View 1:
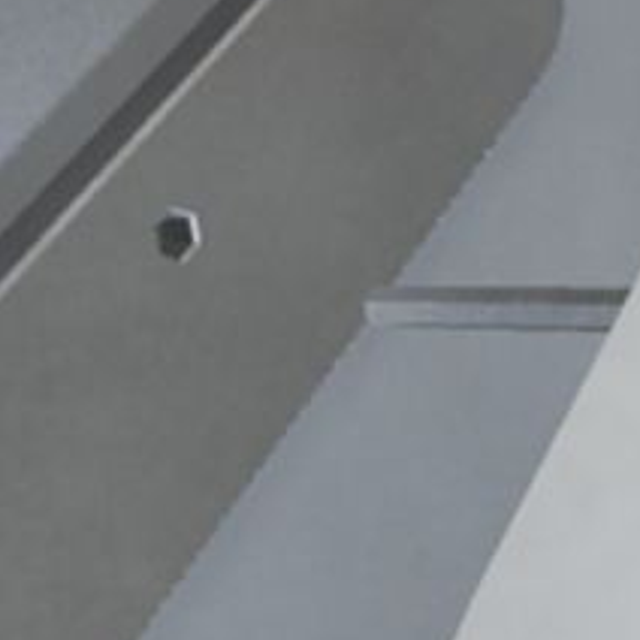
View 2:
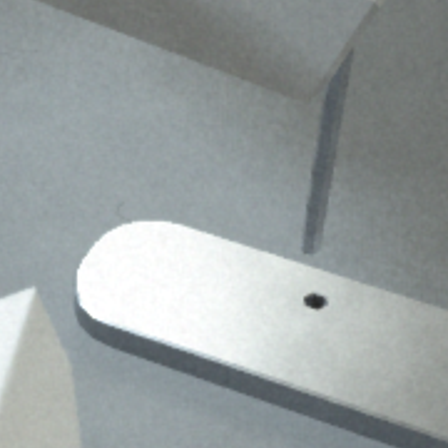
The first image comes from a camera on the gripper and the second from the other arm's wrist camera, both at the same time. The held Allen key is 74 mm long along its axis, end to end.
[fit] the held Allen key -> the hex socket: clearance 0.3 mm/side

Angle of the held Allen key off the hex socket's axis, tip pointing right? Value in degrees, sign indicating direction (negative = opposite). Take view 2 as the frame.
0.0
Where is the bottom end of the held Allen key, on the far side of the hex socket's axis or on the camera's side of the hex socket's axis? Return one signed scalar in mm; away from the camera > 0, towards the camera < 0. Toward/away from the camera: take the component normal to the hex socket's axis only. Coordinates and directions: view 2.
-6.7
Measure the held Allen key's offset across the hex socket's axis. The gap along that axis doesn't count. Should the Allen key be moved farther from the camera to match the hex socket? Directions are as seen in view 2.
Yes
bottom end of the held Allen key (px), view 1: [376, 306]
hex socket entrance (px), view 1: [177, 235]
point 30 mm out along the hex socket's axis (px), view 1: [482, 231]
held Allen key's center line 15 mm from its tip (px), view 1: [536, 308]
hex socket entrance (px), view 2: [315, 300]
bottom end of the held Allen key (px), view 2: [309, 249]
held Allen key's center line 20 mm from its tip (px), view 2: [327, 137]
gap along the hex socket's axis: 16.0 mm
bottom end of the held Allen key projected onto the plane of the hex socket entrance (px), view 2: [297, 327]
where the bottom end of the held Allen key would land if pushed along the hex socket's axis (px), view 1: [224, 304]
